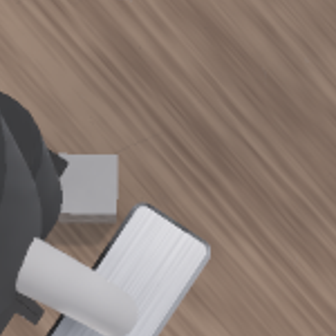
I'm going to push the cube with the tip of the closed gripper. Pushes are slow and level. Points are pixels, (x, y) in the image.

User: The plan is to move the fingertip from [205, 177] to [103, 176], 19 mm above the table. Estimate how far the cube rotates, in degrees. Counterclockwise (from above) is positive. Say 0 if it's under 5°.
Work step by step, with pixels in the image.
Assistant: In the image, it goes mostly left.
The center of mass is at [87, 189].
The push's line passes above the center of mass.
Pushing left, above the center of mass, turns it counterclockwise.
Answer: 34
